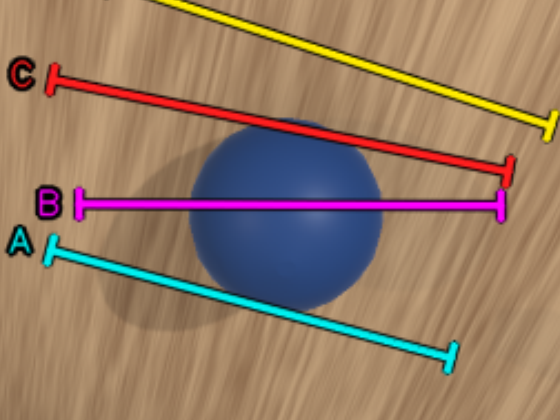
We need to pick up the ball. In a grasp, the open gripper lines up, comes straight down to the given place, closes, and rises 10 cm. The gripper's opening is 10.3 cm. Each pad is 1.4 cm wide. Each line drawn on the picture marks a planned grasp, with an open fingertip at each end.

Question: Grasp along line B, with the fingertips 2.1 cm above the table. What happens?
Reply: It's held firmly, and lifts cleanly.
